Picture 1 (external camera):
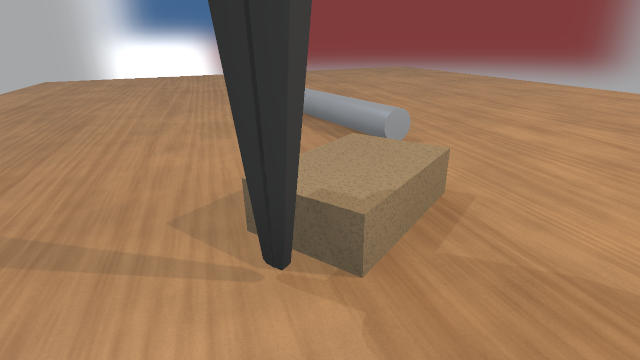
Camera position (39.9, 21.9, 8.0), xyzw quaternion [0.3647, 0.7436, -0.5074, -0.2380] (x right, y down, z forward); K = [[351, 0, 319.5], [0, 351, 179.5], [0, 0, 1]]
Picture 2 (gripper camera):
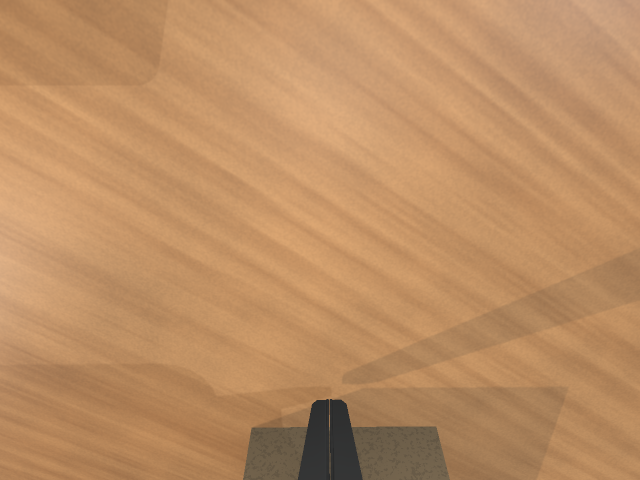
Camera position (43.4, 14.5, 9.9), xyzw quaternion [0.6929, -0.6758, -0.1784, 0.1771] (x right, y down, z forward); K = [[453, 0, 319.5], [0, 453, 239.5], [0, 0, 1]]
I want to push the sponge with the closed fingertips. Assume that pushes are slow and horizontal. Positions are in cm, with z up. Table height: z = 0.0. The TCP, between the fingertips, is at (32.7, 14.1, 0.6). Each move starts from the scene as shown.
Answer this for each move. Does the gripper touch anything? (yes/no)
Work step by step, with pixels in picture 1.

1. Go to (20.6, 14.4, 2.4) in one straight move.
Path of the gripper's tip: (277, 264) to (426, 142)
Height above the table: 0.6 cm to 2.4 cm
After 1.6 cm, a finger hits the sponge at (310, 197).
Answer: yes

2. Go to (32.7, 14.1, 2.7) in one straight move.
Path of the gripper's tip: (277, 264) to (273, 210)
Height above the table: 0.6 cm to 2.7 cm
Nothing is in the way.
Answer: no

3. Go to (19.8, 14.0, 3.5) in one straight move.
Path of the gripper's tip: (277, 264) to (426, 120)
Height above the table: 0.6 cm to 3.5 cm
After 1.6 cm, a finger hits the sponge at (308, 197).
Answer: yes

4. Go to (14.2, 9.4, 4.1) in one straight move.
Path of the gripper's tip: (277, 264) to (399, 92)
Height above the table: 0.6 cm to 4.1 cm
After 1.6 cm, a finger hits the sponge at (300, 194).
Answer: yes
